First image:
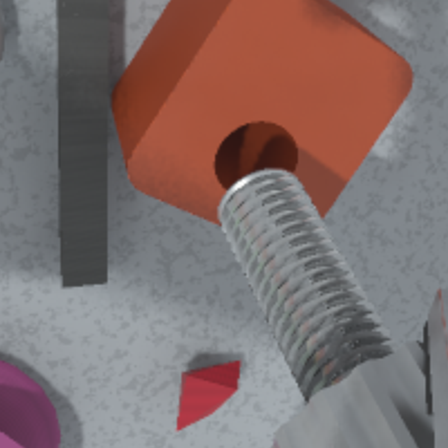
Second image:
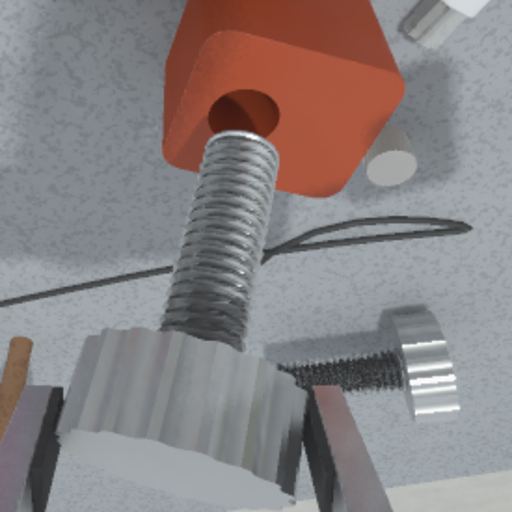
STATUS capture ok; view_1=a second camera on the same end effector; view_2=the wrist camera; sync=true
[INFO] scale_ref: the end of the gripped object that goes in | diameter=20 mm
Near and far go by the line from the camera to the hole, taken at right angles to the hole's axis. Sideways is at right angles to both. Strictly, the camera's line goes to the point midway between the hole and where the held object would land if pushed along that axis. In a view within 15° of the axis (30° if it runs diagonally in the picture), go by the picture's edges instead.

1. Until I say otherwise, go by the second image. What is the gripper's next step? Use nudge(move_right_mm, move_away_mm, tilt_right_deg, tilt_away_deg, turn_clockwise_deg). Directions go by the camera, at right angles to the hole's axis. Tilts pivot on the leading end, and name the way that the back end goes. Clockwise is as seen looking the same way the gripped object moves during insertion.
nudge(1.2, 3.8, 15, -10, 0)

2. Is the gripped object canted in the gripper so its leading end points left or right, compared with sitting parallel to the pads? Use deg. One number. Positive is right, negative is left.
13
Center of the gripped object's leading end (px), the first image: [259, 200]
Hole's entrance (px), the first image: [257, 160]
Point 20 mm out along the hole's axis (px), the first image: [279, 199]
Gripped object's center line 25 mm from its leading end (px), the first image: [304, 284]
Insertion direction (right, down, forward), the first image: [-0.39, -0.37, 0.84]
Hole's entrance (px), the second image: [243, 117]
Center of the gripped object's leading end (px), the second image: [242, 151]
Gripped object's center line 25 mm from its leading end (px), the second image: [224, 235]
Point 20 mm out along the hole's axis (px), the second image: [249, 166]
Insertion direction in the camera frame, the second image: [0.00, -0.64, 0.77]
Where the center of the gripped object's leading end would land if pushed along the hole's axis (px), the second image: [238, 107]
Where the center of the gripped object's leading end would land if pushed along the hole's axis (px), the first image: [240, 165]

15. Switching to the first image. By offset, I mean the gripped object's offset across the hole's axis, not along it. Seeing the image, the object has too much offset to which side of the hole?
The left
